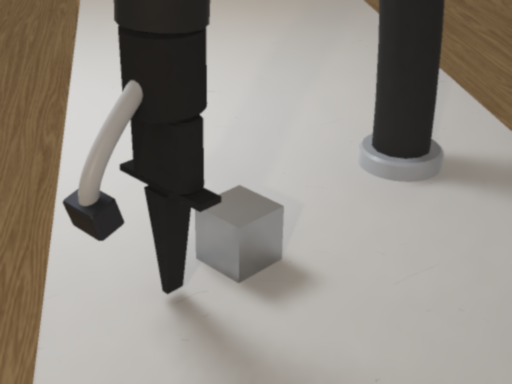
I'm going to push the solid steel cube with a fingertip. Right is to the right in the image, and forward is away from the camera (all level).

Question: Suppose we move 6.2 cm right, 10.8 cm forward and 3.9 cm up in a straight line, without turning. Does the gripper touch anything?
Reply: Yes
